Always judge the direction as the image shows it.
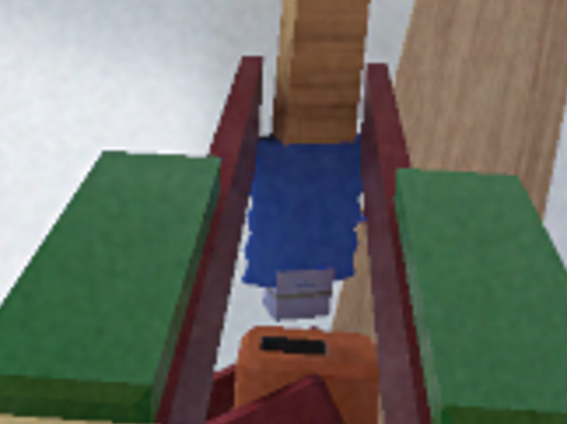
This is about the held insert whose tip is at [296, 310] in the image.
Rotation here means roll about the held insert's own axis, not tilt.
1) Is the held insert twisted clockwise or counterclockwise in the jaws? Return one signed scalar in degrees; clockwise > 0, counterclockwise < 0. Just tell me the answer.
-22
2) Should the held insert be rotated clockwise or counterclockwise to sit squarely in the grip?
Clockwise
